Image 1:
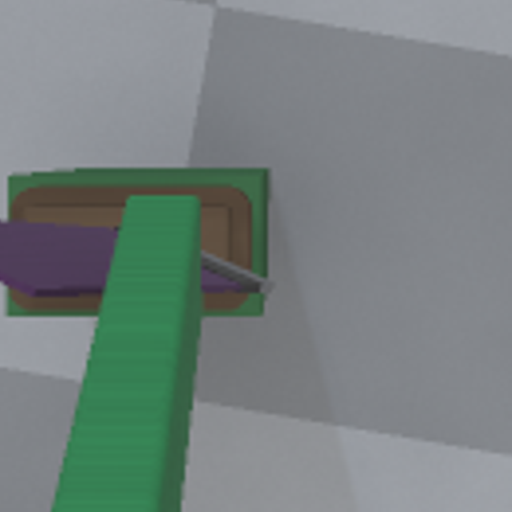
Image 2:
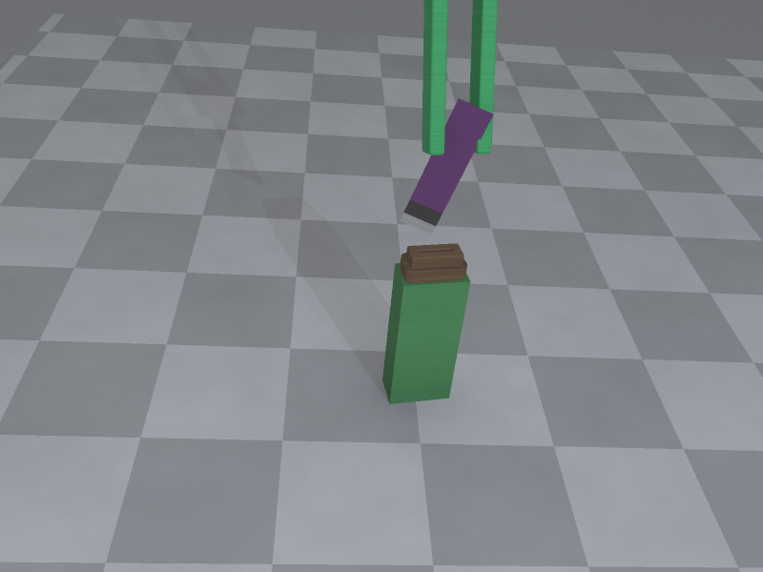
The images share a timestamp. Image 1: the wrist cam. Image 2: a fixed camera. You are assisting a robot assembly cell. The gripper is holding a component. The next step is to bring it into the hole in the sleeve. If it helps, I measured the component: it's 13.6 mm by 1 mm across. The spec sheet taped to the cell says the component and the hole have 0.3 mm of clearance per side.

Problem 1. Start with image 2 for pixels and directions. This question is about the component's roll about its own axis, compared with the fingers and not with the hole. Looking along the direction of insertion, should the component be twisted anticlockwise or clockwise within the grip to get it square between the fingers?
anticlockwise
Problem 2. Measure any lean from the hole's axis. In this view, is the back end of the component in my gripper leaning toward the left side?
No
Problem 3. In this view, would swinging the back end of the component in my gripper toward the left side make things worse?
No
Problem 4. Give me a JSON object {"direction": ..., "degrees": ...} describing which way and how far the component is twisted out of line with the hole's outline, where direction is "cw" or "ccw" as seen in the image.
{"direction": "cw", "degrees": 22}
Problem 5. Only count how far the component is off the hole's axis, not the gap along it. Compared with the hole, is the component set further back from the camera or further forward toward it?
Further forward
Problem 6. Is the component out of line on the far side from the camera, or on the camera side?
On the camera side, 2.9 mm.
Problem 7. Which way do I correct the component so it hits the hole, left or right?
right
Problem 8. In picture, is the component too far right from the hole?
No
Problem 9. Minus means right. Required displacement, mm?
-8.9 mm
